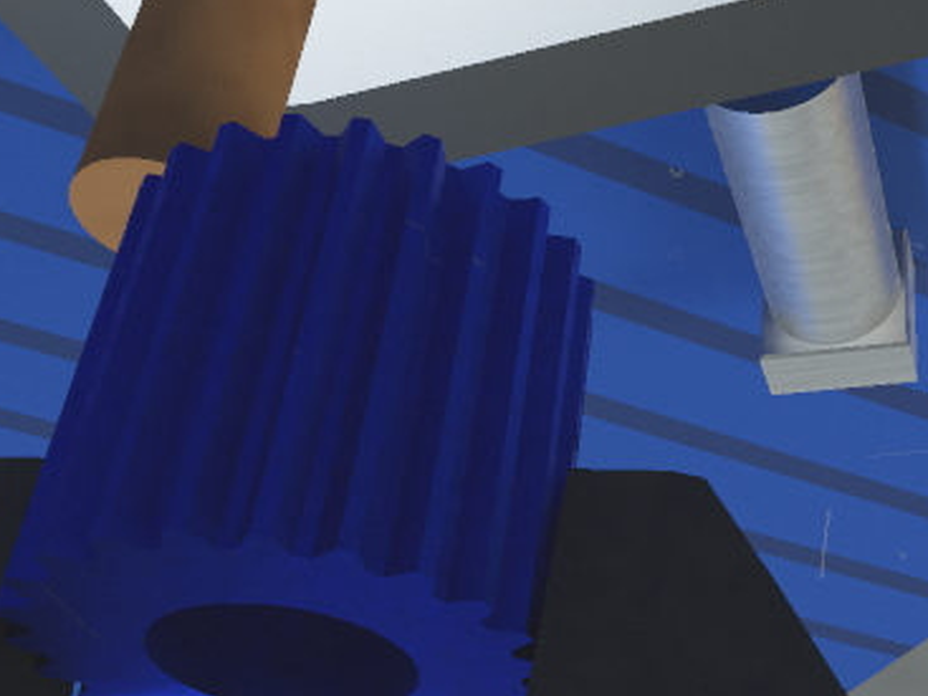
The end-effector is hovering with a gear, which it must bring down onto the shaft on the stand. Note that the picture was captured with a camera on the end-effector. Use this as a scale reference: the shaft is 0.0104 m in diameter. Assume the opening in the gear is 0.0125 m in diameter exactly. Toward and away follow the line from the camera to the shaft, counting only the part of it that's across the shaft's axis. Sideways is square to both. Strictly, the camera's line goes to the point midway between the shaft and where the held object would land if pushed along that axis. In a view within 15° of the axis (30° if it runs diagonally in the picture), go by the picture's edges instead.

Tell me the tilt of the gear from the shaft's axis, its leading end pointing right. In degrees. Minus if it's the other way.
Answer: 0

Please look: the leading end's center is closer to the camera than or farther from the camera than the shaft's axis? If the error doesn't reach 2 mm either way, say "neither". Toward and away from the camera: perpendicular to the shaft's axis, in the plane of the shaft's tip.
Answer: closer

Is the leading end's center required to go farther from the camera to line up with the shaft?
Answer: yes

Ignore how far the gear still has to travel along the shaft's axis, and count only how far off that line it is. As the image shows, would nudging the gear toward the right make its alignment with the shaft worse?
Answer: Yes

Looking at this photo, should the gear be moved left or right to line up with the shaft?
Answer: It should be moved left.

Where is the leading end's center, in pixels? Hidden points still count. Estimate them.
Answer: (369, 280)

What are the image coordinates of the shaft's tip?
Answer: (159, 218)

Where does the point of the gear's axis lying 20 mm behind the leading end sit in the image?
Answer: (297, 603)

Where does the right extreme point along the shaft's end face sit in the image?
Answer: (246, 244)

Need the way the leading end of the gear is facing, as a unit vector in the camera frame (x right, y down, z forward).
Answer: [0.02, -0.84, 0.54]

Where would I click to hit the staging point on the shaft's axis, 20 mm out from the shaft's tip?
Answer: (64, 498)

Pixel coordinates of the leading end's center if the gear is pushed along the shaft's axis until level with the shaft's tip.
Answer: (394, 171)
